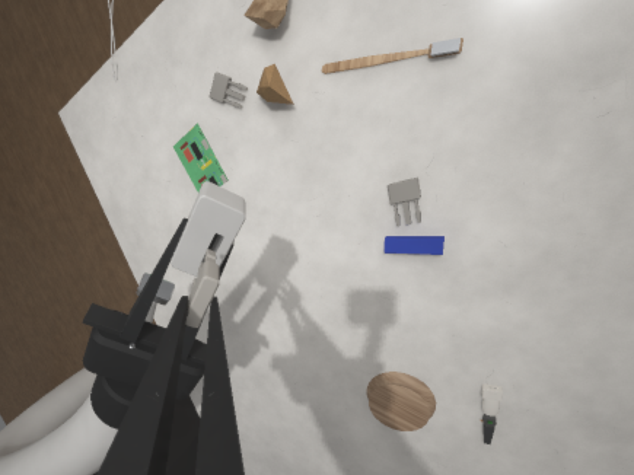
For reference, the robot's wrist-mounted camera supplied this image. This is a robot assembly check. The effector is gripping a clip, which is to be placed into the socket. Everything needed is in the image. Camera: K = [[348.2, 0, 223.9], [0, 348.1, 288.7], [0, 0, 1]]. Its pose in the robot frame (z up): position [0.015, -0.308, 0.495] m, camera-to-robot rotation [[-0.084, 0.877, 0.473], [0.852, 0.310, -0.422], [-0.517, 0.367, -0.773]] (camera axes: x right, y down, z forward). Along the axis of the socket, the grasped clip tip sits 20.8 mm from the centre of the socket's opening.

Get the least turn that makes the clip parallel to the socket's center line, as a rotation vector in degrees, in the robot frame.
[2, 7, -5]

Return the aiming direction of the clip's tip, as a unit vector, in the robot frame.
[0.03, -0.53, -0.85]

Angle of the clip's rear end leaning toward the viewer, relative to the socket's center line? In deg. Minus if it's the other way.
9

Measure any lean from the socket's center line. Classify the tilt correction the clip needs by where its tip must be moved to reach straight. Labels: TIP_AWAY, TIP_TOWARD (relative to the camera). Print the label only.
TIP_TOWARD

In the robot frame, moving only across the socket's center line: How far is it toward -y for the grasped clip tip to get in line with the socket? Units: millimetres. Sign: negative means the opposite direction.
-2.8

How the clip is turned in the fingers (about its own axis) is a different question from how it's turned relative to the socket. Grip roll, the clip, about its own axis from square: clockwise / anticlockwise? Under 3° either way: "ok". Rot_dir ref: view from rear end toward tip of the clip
clockwise
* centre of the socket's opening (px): [211, 250]
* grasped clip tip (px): [204, 266]
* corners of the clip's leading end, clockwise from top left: [207, 248], [216, 252], [201, 284], [192, 280]
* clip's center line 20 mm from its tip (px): [202, 280]
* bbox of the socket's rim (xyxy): [200, 232, 224, 267]
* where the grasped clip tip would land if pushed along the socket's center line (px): [206, 250]
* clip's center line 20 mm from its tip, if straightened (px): [201, 285]
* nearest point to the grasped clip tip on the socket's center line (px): [209, 267]
